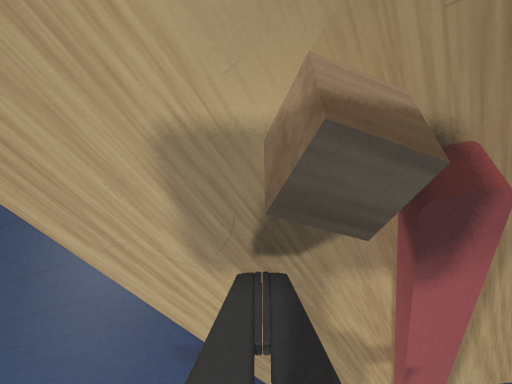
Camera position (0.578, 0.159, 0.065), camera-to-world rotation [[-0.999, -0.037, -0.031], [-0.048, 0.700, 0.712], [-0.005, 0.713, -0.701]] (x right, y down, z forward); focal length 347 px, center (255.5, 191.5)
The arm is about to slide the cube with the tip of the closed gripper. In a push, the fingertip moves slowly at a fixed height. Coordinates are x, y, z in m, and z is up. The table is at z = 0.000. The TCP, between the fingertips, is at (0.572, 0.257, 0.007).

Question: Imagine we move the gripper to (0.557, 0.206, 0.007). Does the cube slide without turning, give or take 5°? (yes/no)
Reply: no

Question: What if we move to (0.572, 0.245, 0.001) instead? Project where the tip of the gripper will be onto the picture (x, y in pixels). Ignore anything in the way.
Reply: (264, 240)
